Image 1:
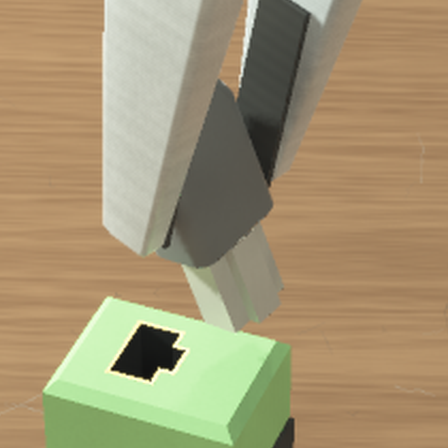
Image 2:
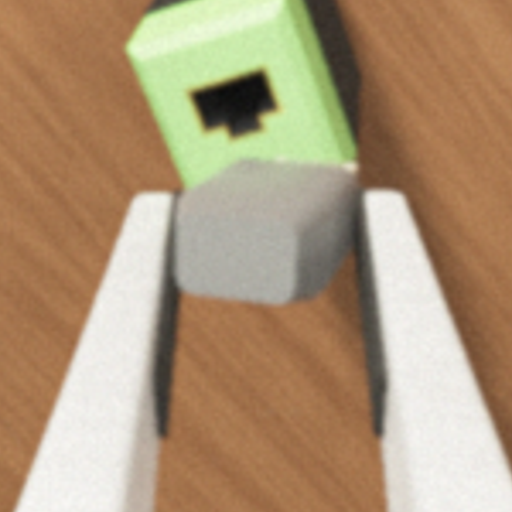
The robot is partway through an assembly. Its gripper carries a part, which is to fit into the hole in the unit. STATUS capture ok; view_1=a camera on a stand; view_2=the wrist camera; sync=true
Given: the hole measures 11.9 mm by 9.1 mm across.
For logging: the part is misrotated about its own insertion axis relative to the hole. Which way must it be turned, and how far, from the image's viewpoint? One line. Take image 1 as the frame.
counterclockwise 20 degrees
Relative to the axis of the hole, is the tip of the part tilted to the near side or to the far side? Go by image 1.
Near side
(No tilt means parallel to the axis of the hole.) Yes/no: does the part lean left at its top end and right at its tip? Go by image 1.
yes
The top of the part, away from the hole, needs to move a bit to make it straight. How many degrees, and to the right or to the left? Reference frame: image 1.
17° to the right
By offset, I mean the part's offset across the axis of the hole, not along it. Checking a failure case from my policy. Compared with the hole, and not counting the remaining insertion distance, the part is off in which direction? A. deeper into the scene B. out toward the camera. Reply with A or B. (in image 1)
A
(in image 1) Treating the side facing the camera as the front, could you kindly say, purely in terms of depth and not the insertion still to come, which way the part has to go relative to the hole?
Toward the front
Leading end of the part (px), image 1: (245, 306)
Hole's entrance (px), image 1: (145, 352)
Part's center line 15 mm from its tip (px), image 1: (215, 230)
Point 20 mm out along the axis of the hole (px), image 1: (141, 251)
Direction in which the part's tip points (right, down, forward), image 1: [0.32, 0.76, 0.56]
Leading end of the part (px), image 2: (315, 183)
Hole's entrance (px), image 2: (234, 100)
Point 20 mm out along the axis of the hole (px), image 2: (215, 159)
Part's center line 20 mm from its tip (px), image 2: (283, 214)
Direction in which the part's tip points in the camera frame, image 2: [0.24, -0.18, 0.95]
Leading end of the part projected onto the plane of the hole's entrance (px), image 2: (318, 163)
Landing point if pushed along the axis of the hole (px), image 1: (245, 339)
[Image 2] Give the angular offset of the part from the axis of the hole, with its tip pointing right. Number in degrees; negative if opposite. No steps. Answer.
12
